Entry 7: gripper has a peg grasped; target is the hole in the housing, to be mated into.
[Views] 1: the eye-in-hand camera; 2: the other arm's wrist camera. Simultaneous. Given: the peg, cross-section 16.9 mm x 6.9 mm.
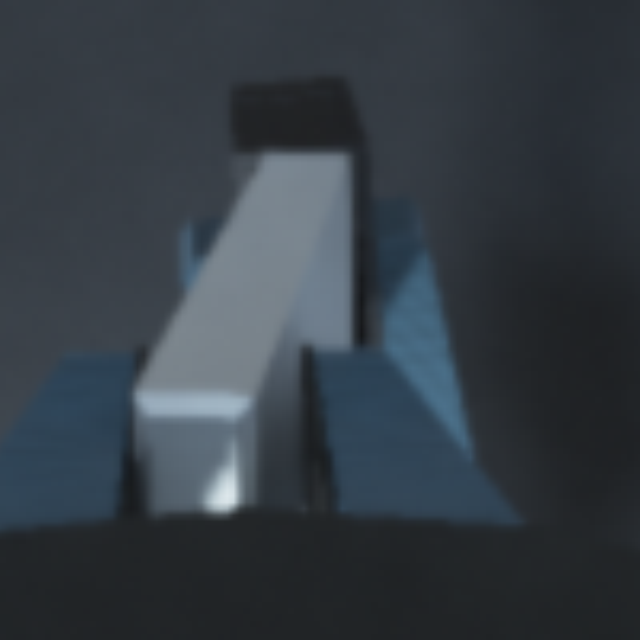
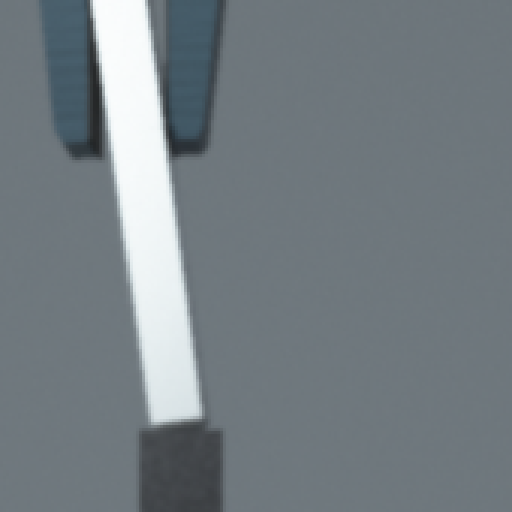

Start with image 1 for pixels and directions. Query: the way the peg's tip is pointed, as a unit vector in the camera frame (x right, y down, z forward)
[0.14, -0.25, 0.96]
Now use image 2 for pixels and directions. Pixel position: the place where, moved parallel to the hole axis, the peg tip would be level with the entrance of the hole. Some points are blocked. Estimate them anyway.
(183, 433)
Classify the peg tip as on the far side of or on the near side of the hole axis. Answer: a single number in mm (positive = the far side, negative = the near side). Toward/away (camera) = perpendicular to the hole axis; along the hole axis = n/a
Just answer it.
+2
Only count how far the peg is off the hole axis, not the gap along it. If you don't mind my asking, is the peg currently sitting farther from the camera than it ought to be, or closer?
farther
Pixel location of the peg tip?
(183, 429)
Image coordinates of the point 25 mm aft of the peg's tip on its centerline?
(159, 256)
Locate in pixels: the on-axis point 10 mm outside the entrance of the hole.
(183, 362)
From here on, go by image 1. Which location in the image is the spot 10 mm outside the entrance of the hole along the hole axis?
(316, 303)
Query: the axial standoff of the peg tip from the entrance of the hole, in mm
1
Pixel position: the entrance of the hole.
(311, 273)
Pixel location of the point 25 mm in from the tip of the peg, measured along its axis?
(275, 338)
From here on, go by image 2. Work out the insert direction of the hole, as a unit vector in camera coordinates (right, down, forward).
[0.00, 1.00, 0.00]
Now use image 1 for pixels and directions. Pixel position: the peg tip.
(309, 252)
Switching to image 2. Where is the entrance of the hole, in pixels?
(182, 433)
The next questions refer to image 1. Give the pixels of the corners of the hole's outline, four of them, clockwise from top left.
(250, 168), (354, 159), (371, 375), (269, 384)
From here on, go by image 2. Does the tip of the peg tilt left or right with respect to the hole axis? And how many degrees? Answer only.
8.1° right
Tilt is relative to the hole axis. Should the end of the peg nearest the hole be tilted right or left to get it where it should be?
left
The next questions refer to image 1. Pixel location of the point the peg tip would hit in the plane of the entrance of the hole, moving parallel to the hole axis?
(309, 250)
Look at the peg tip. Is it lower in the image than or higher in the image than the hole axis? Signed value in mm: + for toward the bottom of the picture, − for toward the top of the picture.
-2
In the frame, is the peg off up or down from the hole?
up
